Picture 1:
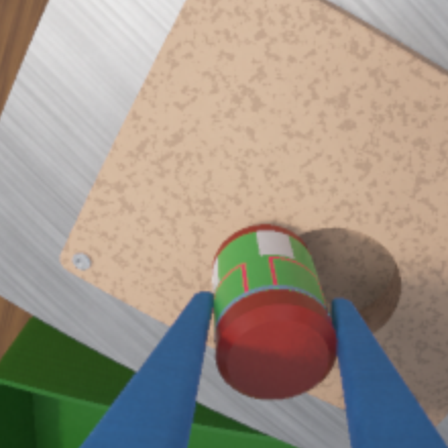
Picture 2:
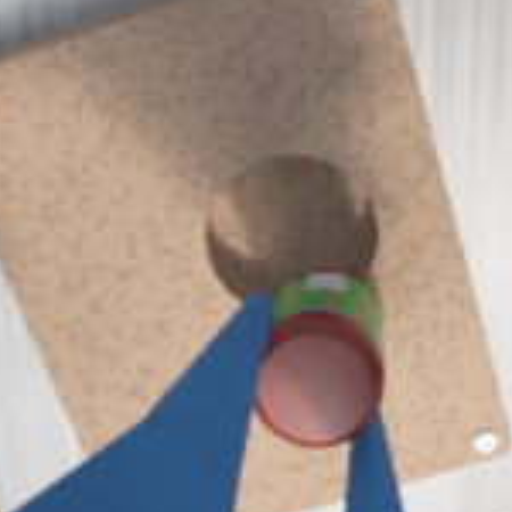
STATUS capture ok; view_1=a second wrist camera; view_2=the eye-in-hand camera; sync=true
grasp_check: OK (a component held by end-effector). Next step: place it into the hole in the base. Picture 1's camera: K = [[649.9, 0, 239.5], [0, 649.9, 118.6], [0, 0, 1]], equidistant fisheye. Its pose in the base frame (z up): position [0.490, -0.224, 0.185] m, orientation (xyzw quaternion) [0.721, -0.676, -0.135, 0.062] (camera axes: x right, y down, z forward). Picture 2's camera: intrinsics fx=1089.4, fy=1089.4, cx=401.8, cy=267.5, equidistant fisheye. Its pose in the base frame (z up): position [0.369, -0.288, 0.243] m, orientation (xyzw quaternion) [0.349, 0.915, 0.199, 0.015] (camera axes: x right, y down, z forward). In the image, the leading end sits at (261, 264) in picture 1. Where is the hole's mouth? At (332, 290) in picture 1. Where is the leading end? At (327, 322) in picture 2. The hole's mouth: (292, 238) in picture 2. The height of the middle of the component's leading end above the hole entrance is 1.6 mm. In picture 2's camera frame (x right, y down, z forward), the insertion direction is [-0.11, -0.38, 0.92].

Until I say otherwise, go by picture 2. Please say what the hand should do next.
Tilt the component's back end 6° right and 8° to the far side, pivoting on its leading end. Shift the component 5.3 mm left and 16.7 mm to the near side. Then push it straight in.
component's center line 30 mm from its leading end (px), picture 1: (275, 344)
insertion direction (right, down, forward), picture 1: [0.11, -0.27, 0.96]
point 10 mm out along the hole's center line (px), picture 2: (293, 258)
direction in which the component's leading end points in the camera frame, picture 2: [-0.01, -0.26, 0.97]
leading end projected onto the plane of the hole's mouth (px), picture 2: (327, 318)
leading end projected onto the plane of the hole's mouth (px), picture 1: (262, 261)
